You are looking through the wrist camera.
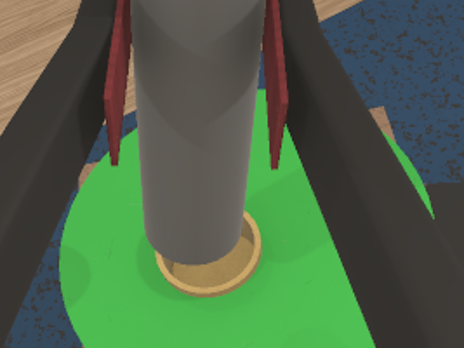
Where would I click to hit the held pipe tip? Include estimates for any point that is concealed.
(193, 223)

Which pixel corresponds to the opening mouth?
(207, 245)

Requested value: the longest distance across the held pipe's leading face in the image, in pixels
98 px

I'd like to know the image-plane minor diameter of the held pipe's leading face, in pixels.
80 px

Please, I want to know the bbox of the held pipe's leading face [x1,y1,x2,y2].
[144, 184, 242, 265]

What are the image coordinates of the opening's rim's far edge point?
(193, 208)

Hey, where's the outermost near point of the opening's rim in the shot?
(222, 284)

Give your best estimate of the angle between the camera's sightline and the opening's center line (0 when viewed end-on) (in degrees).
28°

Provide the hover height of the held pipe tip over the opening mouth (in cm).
2.19 cm

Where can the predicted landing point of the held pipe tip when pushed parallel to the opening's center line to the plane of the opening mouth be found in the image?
(207, 259)

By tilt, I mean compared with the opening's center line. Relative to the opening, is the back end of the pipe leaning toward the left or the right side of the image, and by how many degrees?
Toward the right side, 11 degrees

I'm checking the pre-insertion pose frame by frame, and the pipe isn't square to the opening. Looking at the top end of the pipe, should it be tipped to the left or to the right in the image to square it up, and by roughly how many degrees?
To the left, about 11°

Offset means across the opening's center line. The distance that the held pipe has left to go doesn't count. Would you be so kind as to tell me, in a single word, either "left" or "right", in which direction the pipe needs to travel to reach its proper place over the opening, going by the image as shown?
right

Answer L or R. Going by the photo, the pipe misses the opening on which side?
L

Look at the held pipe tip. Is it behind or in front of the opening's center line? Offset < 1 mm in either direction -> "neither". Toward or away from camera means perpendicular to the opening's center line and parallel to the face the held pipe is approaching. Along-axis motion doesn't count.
in front

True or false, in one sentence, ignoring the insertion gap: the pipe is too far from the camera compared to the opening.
False, it is not too far from the camera.

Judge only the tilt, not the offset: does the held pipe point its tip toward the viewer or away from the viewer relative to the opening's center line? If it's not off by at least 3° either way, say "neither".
neither
